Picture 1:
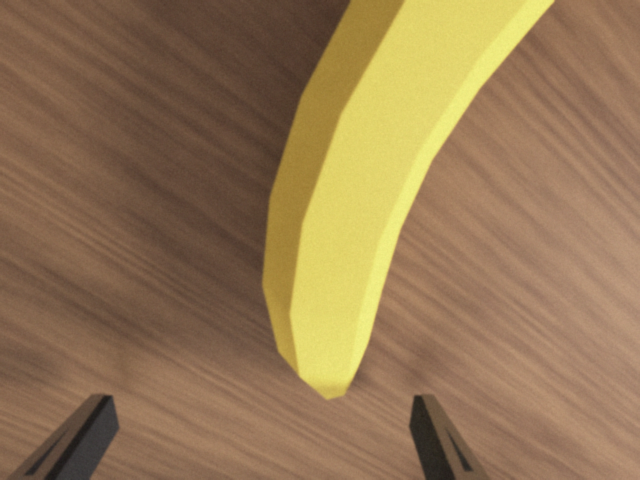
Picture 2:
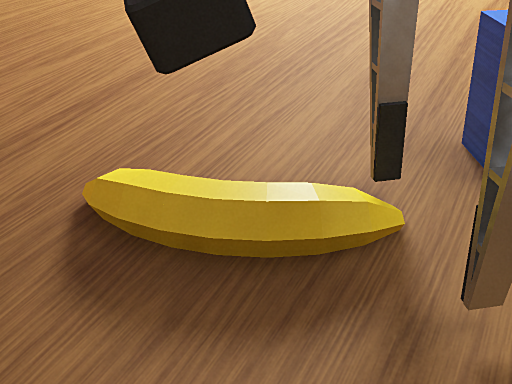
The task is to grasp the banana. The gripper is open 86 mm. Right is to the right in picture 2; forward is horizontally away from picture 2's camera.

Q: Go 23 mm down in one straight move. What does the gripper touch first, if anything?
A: The table
